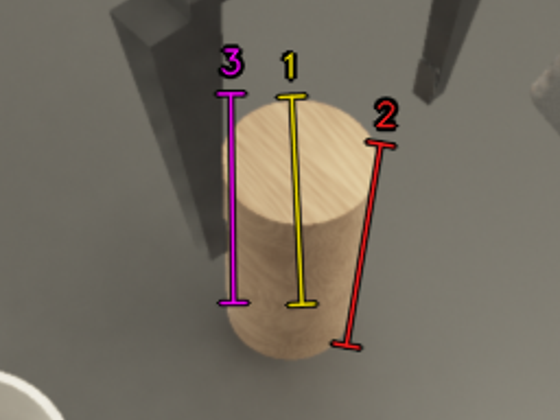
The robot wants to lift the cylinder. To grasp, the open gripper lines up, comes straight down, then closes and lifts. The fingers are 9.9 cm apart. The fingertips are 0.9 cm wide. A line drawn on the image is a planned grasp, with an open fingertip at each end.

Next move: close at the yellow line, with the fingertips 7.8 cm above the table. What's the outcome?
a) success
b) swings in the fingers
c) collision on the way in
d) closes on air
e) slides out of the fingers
a
